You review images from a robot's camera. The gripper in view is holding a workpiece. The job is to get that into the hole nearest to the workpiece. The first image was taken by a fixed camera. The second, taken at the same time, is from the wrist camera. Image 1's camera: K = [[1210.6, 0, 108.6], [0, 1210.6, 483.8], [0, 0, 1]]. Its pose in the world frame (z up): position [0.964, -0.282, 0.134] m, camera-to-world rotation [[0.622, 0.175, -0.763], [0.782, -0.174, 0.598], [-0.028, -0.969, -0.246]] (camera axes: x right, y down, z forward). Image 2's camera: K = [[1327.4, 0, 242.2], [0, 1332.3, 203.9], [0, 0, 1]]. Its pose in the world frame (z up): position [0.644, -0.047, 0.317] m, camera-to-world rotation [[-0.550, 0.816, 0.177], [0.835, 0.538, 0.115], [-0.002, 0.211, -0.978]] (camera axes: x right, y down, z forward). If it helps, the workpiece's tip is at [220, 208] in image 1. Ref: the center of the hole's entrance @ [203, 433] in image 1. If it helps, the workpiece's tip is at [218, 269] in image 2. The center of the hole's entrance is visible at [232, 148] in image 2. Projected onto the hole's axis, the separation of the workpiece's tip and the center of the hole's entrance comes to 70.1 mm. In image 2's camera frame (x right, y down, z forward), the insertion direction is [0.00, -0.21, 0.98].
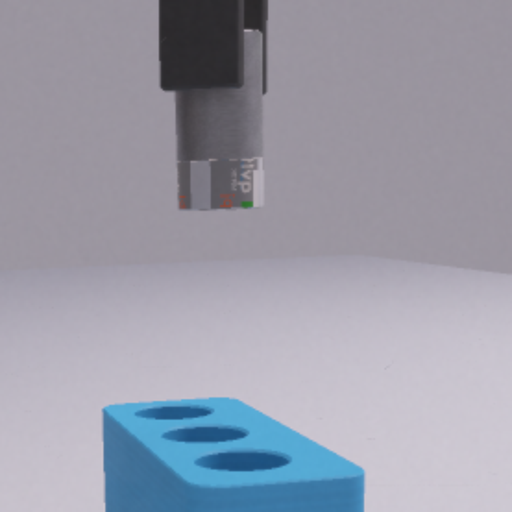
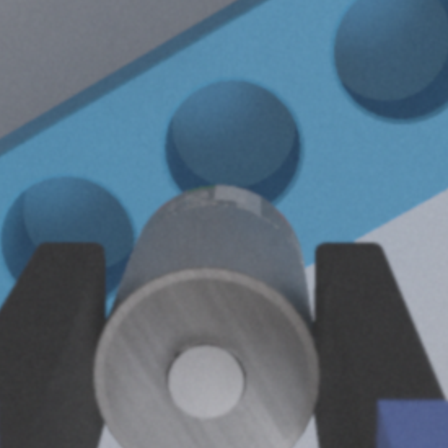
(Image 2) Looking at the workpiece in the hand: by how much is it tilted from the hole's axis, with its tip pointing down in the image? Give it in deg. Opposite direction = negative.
+0.8
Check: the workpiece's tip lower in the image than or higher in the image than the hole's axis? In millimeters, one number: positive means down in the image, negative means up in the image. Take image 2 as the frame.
+6.3
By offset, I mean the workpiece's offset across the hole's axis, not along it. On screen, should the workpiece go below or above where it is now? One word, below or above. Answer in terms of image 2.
above
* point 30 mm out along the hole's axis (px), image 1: [203, 339]
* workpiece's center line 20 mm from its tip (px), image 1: [219, 140]
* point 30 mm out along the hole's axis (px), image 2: [231, 177]
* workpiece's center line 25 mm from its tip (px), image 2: [213, 316]
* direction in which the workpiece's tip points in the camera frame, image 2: [0.01, -0.20, 0.98]
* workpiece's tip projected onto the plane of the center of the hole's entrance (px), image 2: [224, 179]
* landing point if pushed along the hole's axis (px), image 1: [222, 434]
